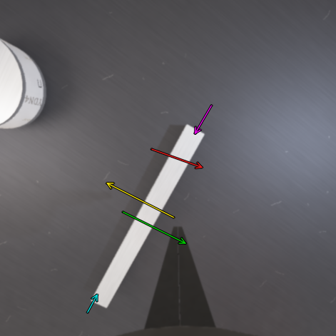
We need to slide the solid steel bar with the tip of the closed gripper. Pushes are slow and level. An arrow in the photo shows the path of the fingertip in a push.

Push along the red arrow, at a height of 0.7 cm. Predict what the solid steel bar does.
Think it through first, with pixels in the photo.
The push goes from [151, 149] to [201, 167].
In the photo, it goes mostly right.
The center of mass is at [145, 219].
The push's line passes above the center of mass.
Pushing right, above the center of mass, turns it clockwise.
Answer: It slides, and turns clockwise by about 20° (seen from above).
